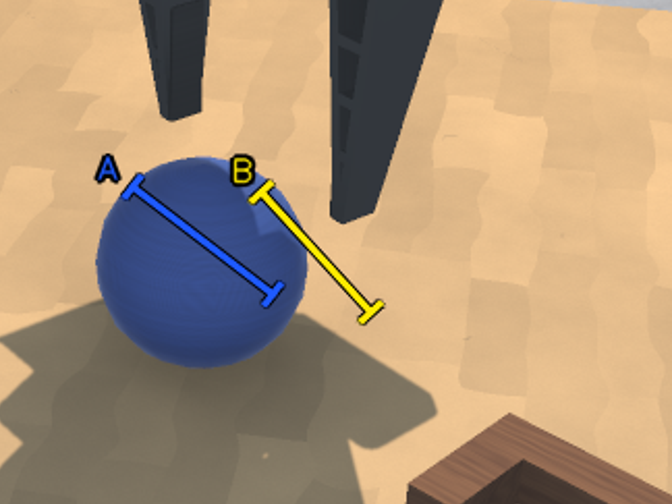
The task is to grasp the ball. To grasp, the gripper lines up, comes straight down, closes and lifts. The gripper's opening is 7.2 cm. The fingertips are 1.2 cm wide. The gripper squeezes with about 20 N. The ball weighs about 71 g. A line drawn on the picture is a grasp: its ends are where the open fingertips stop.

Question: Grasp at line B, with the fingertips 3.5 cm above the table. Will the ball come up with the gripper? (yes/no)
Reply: no
